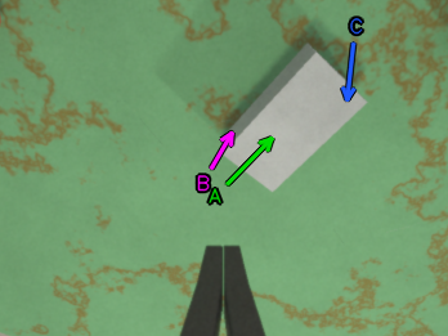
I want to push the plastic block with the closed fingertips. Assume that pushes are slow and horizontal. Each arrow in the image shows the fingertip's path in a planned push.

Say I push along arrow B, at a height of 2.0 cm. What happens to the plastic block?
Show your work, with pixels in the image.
The push goes from (211, 167) to (231, 133).
In the image, it goes mostly up.
The center of mass is at (289, 121).
The push's line passes left of the center of mass.
Pushing up, left of the center of mass, turns it clockwise.
Answer: It slides, and turns clockwise by about 15° (seen from above).
